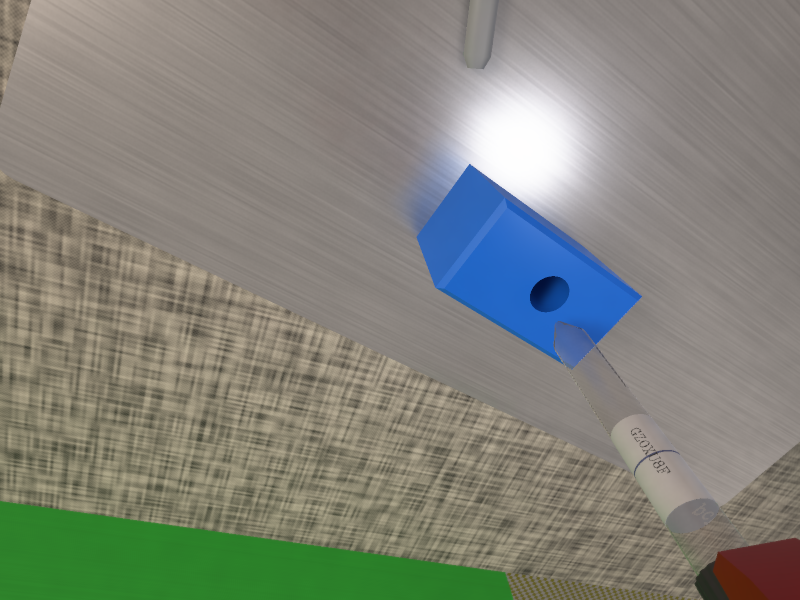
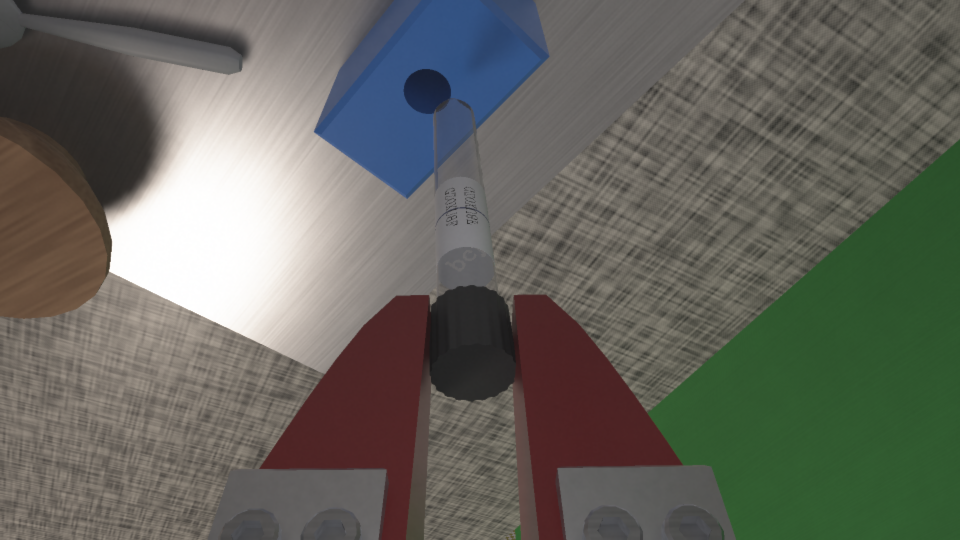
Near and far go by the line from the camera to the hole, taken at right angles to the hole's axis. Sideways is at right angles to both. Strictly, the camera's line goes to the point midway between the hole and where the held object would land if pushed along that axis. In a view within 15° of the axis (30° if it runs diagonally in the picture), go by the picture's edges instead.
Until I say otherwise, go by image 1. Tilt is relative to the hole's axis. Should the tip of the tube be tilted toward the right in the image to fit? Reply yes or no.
no
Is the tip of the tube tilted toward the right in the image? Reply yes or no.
yes
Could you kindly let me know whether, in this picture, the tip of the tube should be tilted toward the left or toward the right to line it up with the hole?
The tip should be tilted toward the left.
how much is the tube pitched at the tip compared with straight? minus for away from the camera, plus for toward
+3°
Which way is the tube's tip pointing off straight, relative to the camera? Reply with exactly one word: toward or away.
toward
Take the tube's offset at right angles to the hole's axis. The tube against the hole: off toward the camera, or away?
away
